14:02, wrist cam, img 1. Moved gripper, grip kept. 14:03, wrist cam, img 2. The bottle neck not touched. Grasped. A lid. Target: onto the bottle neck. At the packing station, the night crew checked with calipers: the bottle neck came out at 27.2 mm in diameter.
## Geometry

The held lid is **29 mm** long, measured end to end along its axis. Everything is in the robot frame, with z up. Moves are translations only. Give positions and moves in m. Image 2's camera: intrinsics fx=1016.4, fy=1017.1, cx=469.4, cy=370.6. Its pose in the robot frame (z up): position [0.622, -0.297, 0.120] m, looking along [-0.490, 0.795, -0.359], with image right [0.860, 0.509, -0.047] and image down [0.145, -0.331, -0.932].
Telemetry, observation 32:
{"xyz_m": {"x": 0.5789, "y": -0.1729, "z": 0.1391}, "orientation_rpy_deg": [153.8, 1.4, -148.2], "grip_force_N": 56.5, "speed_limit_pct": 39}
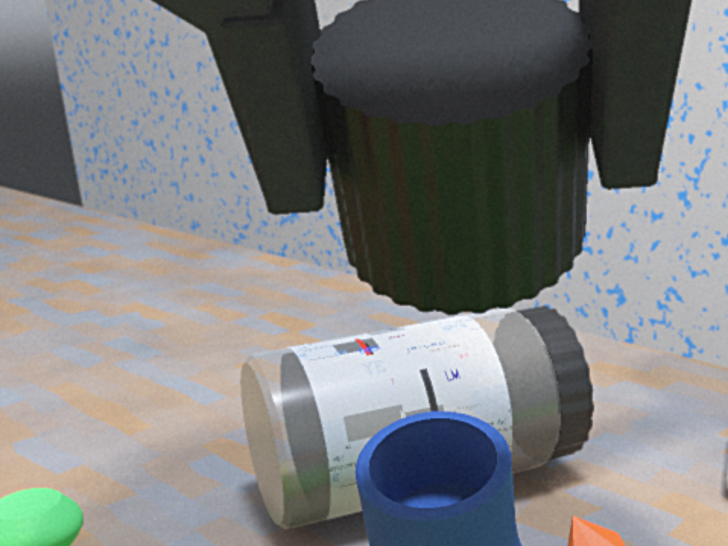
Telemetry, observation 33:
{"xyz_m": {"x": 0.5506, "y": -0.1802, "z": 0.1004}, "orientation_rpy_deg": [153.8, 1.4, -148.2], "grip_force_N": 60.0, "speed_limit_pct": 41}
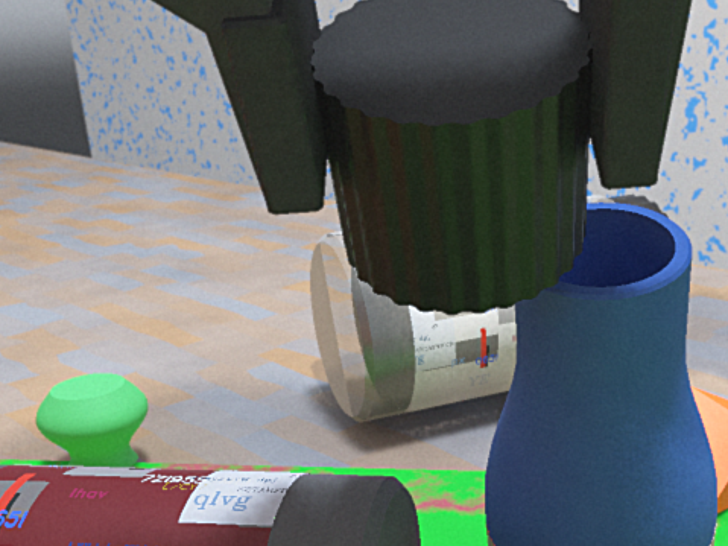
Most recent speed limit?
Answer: 41%
